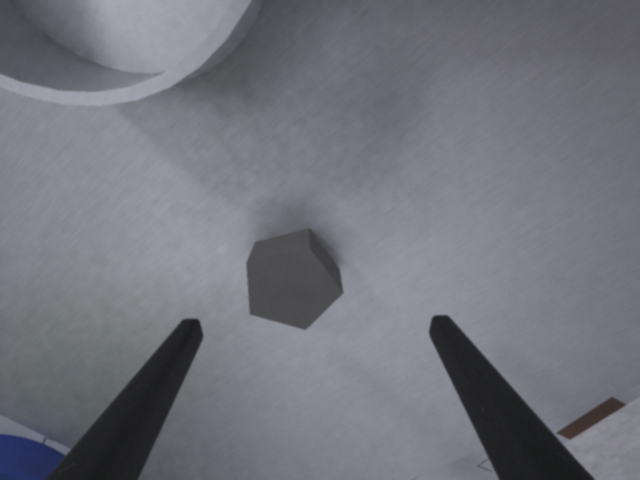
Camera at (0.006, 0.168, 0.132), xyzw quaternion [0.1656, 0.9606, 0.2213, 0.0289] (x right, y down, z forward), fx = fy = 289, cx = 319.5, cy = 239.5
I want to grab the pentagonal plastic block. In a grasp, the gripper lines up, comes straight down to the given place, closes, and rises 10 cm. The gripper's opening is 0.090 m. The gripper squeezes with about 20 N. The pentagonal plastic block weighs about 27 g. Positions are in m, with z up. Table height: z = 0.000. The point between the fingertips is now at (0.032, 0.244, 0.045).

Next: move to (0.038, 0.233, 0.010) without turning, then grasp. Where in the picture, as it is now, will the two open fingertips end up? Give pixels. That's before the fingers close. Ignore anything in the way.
(204, 265) and (388, 263)

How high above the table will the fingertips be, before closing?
0.010 m

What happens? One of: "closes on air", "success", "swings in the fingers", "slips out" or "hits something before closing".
slips out
